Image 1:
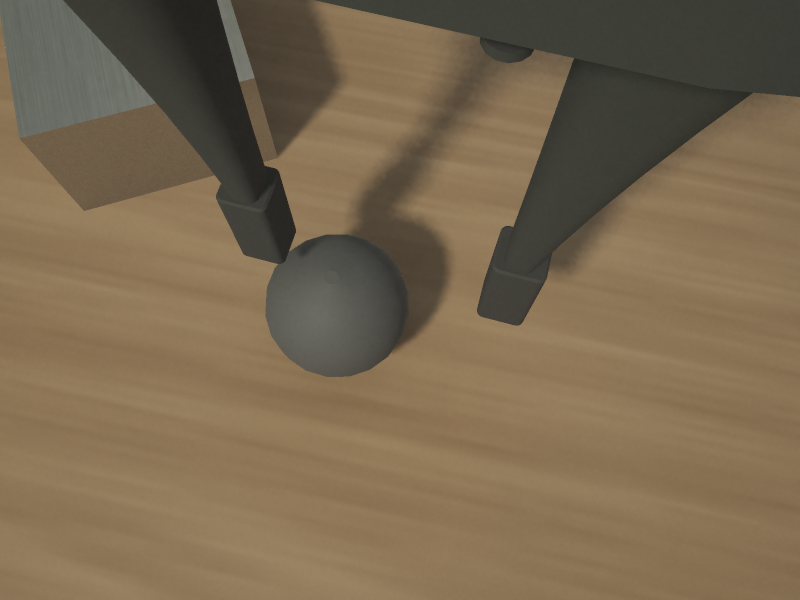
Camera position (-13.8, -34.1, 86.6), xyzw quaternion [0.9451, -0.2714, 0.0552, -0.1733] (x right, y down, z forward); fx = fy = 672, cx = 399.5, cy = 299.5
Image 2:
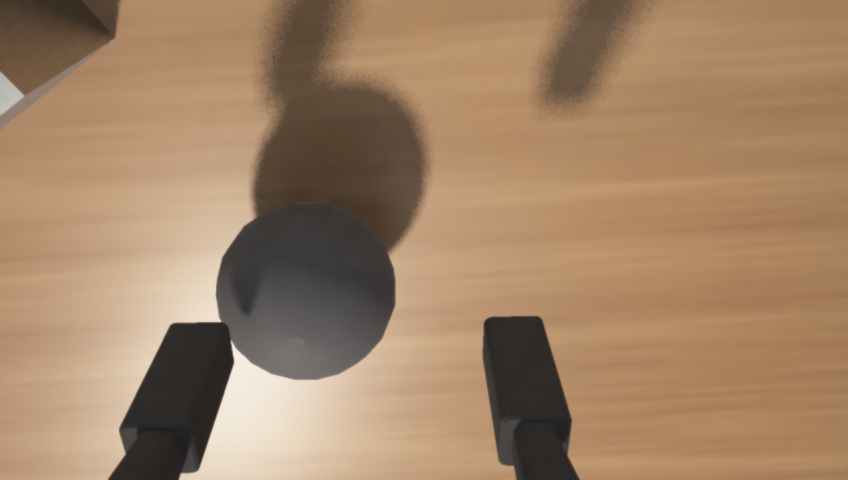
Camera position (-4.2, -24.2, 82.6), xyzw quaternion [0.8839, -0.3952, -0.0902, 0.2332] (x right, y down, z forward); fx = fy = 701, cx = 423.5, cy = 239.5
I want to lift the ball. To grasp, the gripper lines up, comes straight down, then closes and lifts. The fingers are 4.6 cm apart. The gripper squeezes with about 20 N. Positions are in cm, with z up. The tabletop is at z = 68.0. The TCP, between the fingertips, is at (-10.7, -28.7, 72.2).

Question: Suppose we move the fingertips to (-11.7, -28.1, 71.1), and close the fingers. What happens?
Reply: It slips out of the fingers as they lift.
